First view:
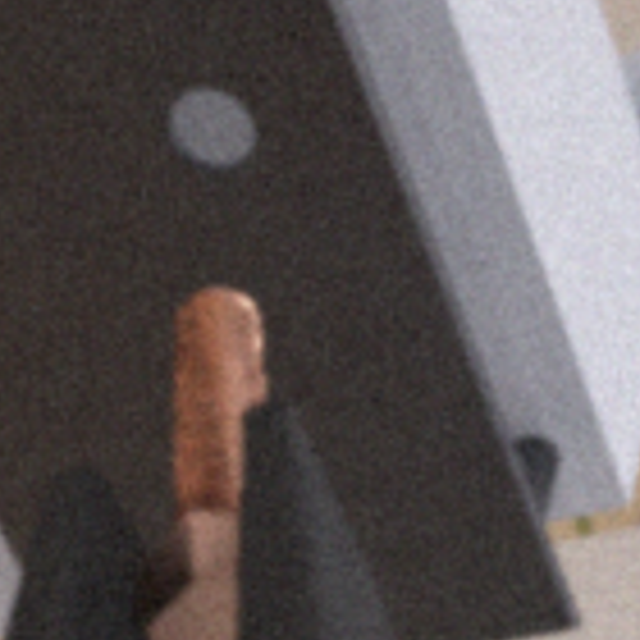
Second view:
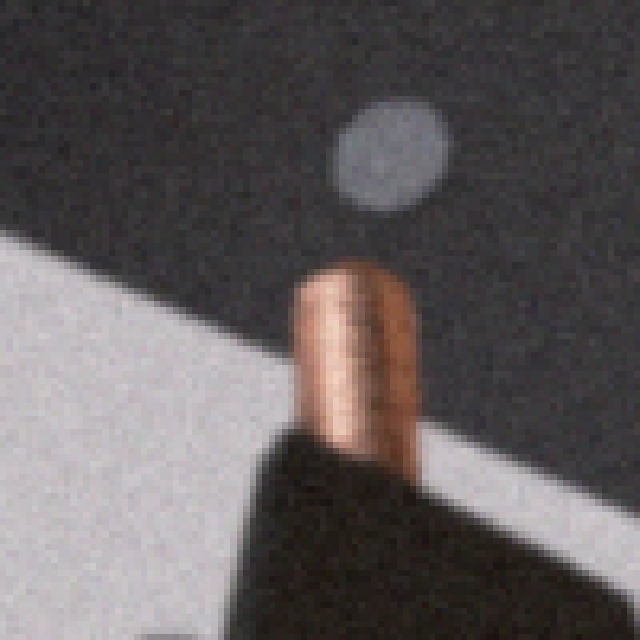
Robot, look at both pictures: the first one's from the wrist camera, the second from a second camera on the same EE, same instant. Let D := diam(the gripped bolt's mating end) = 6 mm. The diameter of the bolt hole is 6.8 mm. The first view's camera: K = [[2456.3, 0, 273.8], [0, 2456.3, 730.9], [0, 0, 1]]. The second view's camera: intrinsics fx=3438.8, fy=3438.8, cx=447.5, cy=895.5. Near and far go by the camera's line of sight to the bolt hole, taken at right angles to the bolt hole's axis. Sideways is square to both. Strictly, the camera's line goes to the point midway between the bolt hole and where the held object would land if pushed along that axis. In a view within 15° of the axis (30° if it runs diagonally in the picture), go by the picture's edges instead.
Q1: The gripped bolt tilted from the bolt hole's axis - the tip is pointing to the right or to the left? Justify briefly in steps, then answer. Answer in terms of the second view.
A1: Tip at (354, 312)
10 mm back along its center line: (357, 419)
If it were straight, that would be at (400, 388)
The difference has a component of 42.1 px to the left
At about 20.59 px/mm, that's 42.1 / 20.59 = 2.0 mm
Its rear end leans asin(2.0 / 10) = 12° that way, so its tip points to the right
Answer: right

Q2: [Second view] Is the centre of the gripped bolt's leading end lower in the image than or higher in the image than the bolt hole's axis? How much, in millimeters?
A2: lower, 0.2 mm

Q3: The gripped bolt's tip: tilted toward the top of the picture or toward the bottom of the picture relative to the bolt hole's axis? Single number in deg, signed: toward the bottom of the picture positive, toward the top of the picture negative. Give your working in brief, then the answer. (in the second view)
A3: Tip at (354, 312)
10 mm back along its center line: (357, 419)
If it were straight, that would be at (400, 388)
The difference has a component of 29.0 px toward the bottom of the picture
At about 19.55 px/mm, that's 29.0 / 19.55 = 1.5 mm
Its rear end leans asin(1.5 / 10) = 9° that way, so its tip points toward the top of the picture
Answer: -9

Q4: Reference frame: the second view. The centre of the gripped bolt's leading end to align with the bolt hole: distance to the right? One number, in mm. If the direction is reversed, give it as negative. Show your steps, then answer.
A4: Tip at (354, 312), bolt hole at (394, 160)
Gap along the axis ≈ 21.1 mm
Pushed straight in, it lands at (271, 174)
Its miss has a component of 123.1 px to the left
Scale that way ≈ 17.78 px/mm
Offset = 123.1 / 17.78 = 6.9 mm
Answer: 6.9
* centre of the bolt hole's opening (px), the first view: (210, 132)
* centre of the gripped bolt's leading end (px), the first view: (217, 324)
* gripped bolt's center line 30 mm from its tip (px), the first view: (225, 576)
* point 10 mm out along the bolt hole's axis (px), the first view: (178, 191)
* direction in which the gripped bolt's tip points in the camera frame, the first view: [-0.03, -0.64, 0.77]
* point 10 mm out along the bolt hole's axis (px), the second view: (437, 221)
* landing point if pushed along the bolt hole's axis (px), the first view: (282, 188)
